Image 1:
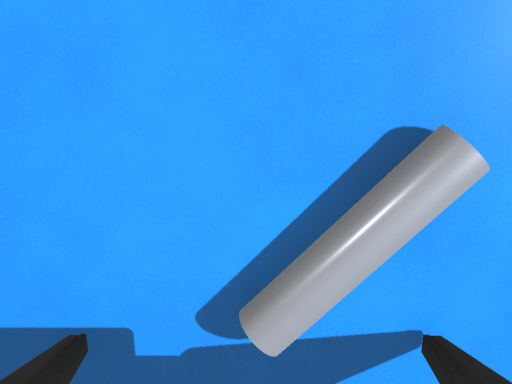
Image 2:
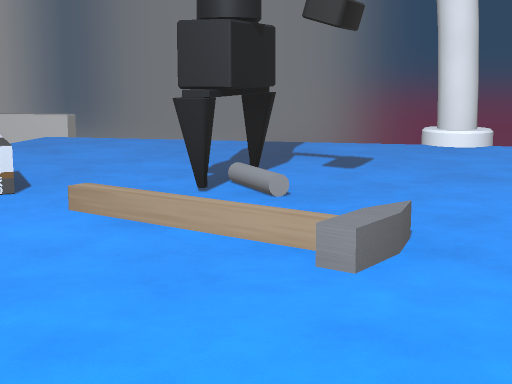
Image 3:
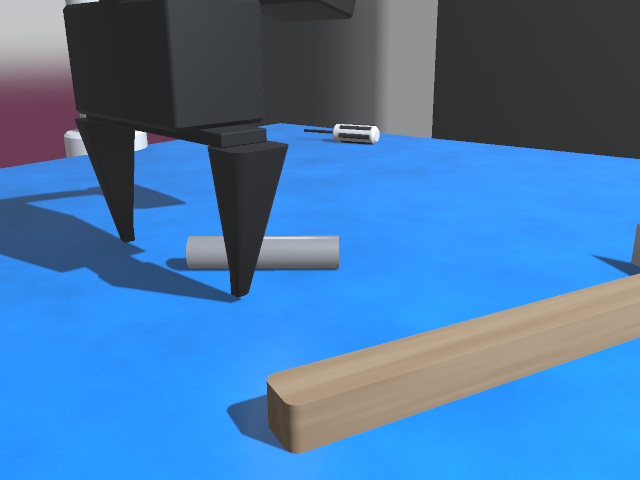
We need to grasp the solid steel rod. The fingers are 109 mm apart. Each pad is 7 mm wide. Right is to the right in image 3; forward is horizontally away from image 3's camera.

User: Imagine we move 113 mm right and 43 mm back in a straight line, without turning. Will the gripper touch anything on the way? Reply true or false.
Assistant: true
